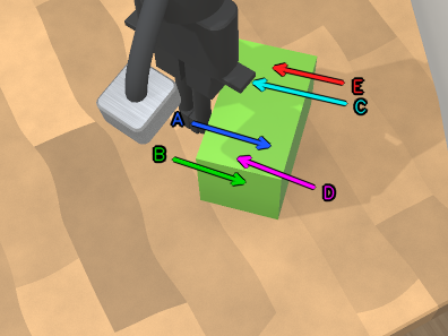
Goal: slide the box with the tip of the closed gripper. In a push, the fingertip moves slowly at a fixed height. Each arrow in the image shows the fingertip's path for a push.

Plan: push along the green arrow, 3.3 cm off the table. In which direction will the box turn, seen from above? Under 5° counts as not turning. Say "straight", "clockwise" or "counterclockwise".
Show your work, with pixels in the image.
The push goes from (174, 159) to (242, 181).
In the image, it goes mostly right.
The center of mass is at (258, 128).
The push's line passes below the center of mass.
Pushing right, below the center of mass, turns it counterclockwise.
Answer: counterclockwise
